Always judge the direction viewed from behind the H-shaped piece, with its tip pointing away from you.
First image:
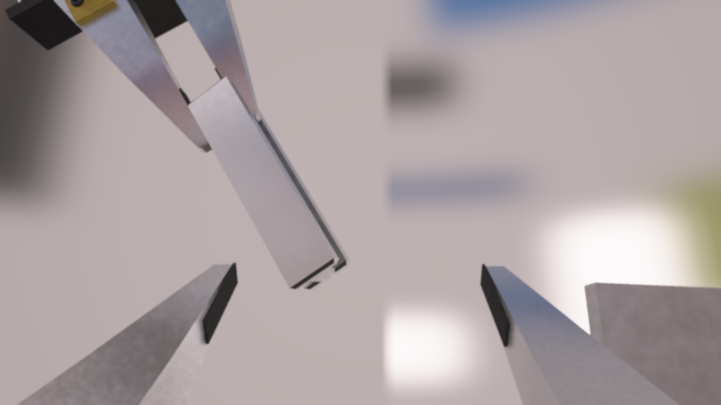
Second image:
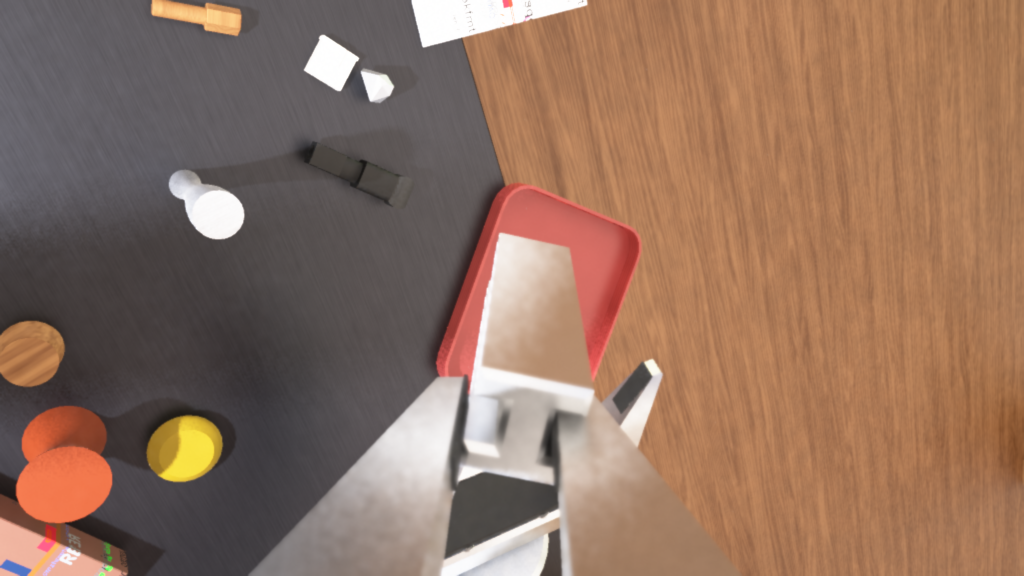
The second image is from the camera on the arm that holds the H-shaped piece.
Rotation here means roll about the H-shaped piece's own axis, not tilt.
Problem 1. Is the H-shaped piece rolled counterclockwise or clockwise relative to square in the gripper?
Clockwise

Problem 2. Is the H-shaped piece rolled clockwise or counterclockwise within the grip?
Clockwise
